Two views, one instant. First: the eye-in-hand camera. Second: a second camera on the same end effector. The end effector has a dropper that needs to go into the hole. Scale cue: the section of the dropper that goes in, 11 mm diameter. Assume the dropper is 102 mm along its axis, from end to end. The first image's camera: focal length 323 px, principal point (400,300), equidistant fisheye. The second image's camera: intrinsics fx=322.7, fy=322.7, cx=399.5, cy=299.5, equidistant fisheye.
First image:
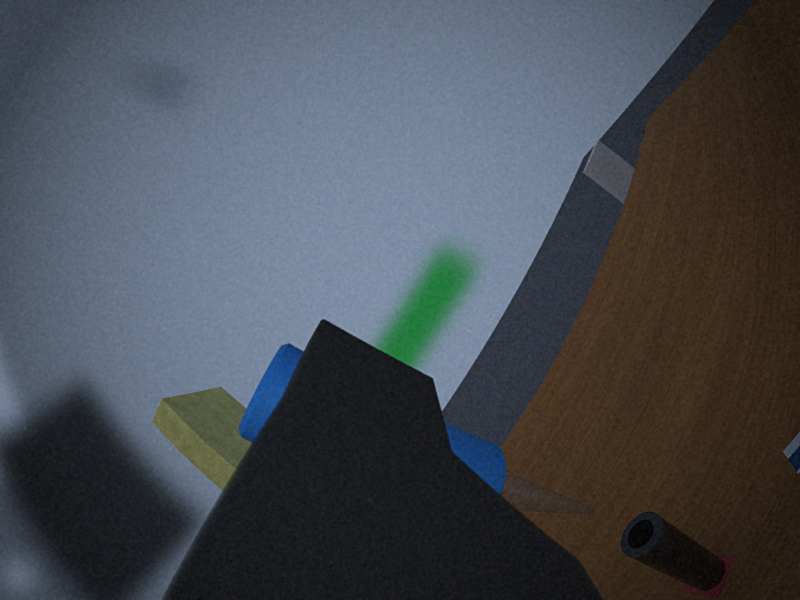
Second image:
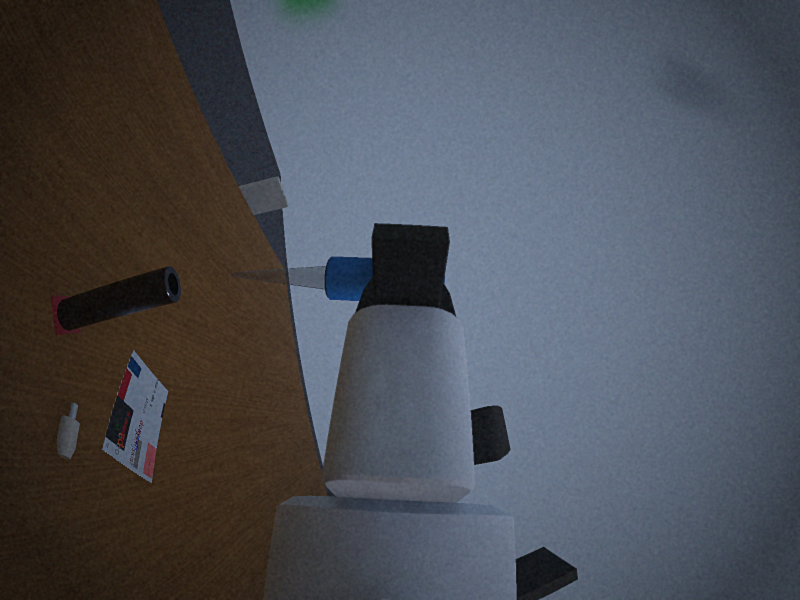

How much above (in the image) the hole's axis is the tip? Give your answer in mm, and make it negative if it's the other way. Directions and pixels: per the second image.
-2

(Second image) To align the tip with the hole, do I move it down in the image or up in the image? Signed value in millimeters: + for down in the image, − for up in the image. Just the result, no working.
-2

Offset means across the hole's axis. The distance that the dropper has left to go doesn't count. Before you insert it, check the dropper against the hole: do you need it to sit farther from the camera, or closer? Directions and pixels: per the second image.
Farther

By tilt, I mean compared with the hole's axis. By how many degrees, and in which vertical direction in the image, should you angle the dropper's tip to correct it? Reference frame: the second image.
12° down

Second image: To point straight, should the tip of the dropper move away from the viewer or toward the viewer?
toward

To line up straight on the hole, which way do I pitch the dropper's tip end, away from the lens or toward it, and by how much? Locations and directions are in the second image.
Toward the lens, 17°
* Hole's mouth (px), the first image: (640,533)
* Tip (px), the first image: (591,510)
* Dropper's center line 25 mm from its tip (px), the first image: (546,501)
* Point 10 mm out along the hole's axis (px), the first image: (627,526)
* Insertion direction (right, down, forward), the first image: [0.79, 0.60, -0.13]
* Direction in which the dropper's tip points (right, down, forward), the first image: [0.84, 0.50, 0.20]
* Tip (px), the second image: (232,274)
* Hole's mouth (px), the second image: (173,284)
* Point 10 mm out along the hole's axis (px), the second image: (189,279)
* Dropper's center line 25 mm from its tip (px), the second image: (276,276)
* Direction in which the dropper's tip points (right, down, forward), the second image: [-1.00, -0.05, 0.01]
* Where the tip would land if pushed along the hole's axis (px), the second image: (171,289)
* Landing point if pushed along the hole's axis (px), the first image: (642,541)

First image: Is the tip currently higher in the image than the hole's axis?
No

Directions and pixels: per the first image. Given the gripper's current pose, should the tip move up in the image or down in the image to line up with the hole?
Up
